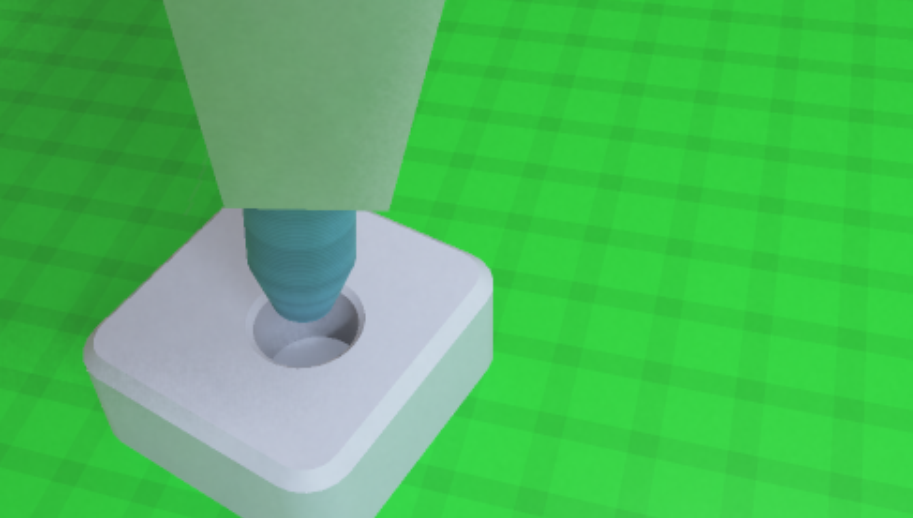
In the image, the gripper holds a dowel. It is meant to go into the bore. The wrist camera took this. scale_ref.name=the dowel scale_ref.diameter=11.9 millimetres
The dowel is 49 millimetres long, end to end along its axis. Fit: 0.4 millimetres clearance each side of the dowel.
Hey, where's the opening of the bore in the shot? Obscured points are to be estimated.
(304, 320)

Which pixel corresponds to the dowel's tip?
(303, 299)

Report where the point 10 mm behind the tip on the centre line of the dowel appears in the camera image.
(300, 235)

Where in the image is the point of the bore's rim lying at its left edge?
(252, 329)

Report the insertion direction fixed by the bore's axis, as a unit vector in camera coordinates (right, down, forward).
[0.11, 0.69, 0.71]

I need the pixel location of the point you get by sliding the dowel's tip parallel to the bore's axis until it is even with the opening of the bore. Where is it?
(310, 339)

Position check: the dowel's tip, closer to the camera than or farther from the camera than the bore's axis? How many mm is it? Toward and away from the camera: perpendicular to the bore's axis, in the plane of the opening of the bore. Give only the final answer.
closer, 3.0 mm

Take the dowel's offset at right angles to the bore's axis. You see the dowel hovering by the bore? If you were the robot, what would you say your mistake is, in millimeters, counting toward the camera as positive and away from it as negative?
+3.0 mm

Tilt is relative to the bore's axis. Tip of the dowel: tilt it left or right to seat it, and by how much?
Right by 5°

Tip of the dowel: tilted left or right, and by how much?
Left by 5°

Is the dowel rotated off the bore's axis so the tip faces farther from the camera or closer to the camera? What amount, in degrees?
closer, 1 deg

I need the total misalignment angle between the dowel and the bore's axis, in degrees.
5 deg
